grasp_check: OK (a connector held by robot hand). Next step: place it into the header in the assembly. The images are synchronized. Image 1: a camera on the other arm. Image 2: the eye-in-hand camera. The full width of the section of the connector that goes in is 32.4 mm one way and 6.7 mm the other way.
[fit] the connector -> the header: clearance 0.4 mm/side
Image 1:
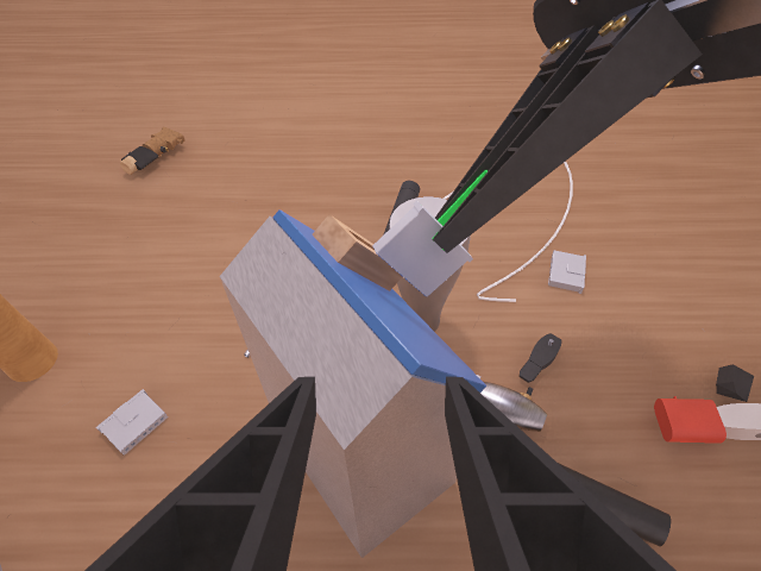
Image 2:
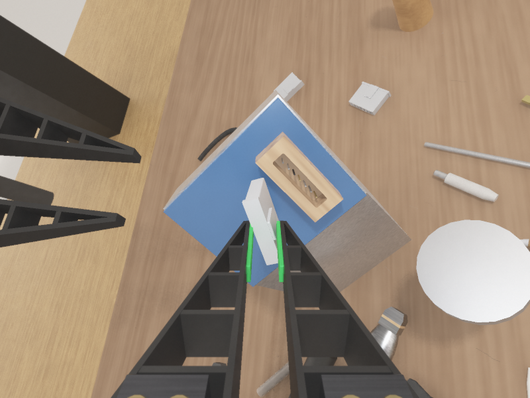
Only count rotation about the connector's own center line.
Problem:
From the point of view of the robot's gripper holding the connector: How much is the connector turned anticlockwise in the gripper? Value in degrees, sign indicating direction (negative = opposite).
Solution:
18

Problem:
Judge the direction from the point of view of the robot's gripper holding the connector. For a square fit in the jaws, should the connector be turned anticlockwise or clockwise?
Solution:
clockwise
